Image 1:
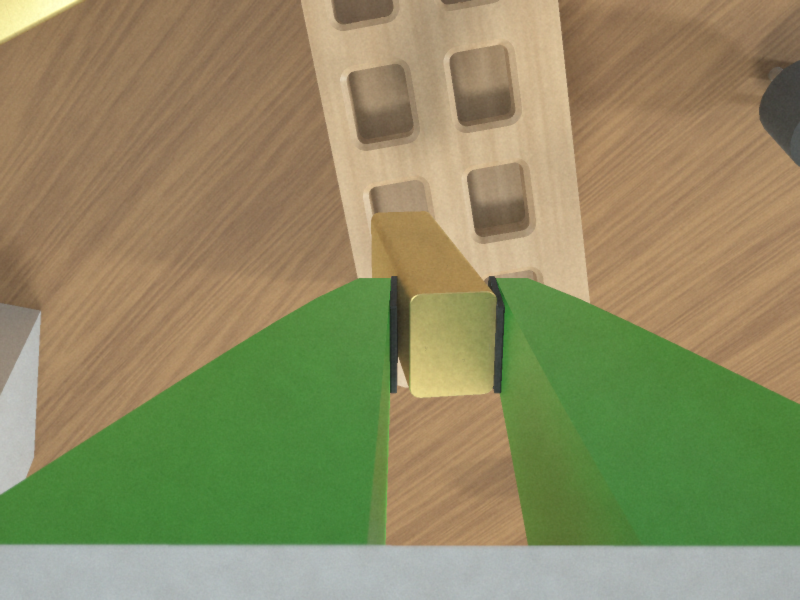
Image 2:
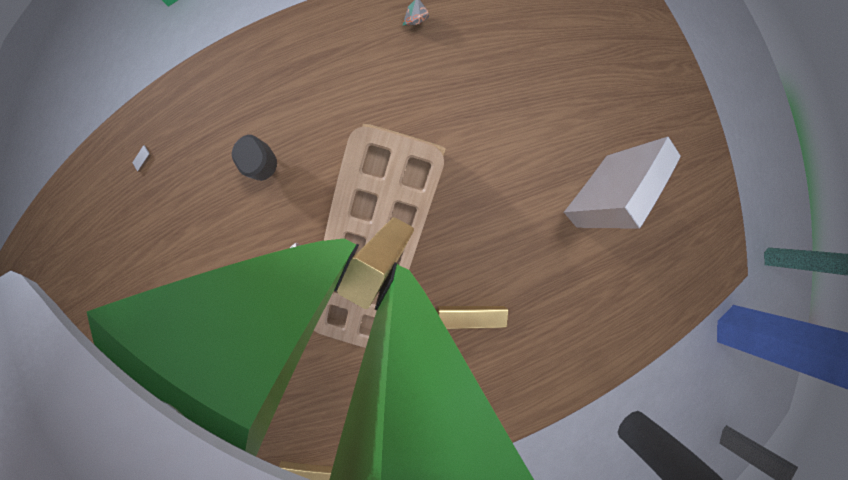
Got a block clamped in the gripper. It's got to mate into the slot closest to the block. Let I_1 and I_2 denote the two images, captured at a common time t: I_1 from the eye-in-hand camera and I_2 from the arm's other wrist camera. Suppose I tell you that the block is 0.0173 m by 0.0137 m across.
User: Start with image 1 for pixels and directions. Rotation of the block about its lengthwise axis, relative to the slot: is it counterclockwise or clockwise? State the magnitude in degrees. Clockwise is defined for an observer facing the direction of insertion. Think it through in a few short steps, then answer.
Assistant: Across its tip, its midline runs from (371, 250) to (431, 248)
Matched to the slot, that would run from (371, 255) to (431, 243)
So it's rolled about 10° clockwise
Answer: Clockwise, 10 degrees
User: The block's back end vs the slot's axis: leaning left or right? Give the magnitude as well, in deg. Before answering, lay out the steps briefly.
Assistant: Tip at (401, 249)
50 mm back along its center line: (440, 322)
If it were straight, that would be at (400, 332)
The difference has a component of 40.3 px right
At about 5.92 px/mm, that's 40.3 / 5.92 = 6.8 mm
Its back end leans asin(6.8 / 50) = 8° that way, so its tip points left
Answer: Right, 8 degrees
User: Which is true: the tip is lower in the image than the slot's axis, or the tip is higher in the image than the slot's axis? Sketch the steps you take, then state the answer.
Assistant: Tip at (401, 249), slot at (401, 218)
Gap along the axis ≈ 32.1 mm
Pushed straight in, it lands at (402, 215)
Its miss has a component of 3.4 px toward the top of the picture
Scale that way ≈ 3.71 px/mm
Offset = 3.4 / 3.71 = 0.9 mm
Answer: Higher
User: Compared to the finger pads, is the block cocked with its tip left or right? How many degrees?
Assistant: Left, 8 degrees
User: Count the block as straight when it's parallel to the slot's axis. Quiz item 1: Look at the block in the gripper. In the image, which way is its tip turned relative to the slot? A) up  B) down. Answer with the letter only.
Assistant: B
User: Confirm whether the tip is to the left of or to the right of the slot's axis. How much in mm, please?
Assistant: Right, 0.3 mm
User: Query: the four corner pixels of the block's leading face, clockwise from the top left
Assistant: (370, 212), (431, 210), (431, 284), (371, 287)
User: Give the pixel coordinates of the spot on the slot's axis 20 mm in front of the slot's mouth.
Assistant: (400, 238)
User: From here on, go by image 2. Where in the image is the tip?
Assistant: (397, 235)
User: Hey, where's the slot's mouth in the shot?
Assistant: (402, 218)
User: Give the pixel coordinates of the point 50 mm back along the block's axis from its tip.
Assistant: (369, 272)
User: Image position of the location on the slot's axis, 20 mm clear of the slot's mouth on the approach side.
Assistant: (399, 227)
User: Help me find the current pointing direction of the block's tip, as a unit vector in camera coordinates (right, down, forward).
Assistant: [0.14, -0.30, 0.94]
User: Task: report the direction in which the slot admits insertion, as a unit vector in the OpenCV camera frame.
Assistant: [0.00, -0.34, 0.94]
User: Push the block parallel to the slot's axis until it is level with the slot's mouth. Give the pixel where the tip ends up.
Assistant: (401, 219)
